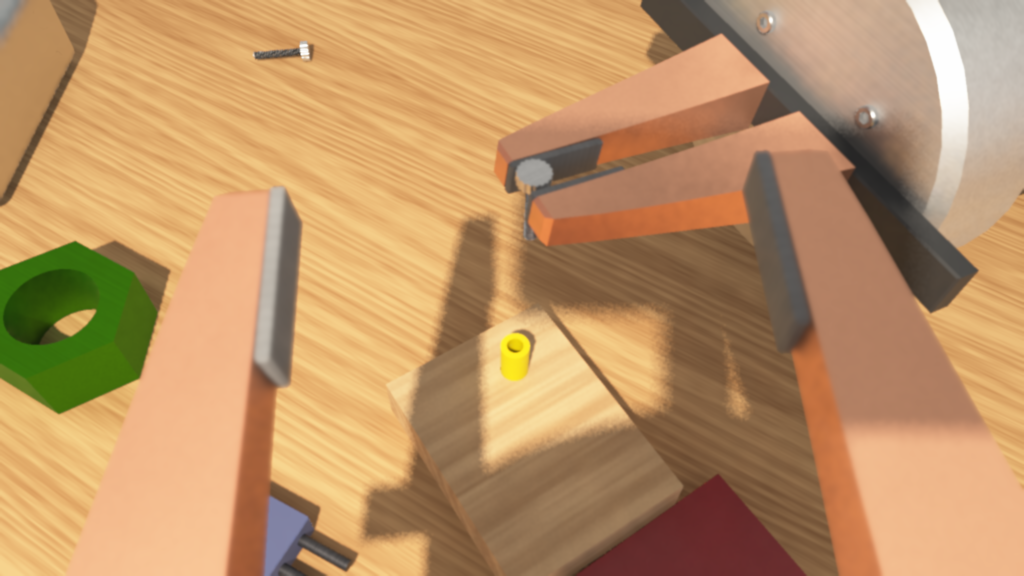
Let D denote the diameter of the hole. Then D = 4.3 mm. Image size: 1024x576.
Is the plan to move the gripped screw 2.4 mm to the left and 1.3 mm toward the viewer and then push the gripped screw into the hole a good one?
Yes. It's already straight, so go ahead.
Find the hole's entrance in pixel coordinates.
(515, 345)
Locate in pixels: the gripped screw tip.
(530, 235)
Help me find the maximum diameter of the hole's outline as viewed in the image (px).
17
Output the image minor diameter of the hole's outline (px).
14
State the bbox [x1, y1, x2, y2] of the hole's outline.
[506, 338, 523, 352]
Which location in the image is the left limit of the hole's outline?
(506, 345)
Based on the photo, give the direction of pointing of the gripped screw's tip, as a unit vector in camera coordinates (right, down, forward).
[-0.02, 0.57, 0.82]
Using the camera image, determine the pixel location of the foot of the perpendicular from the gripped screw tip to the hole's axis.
(518, 239)
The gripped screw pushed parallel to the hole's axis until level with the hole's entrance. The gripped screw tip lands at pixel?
(524, 341)
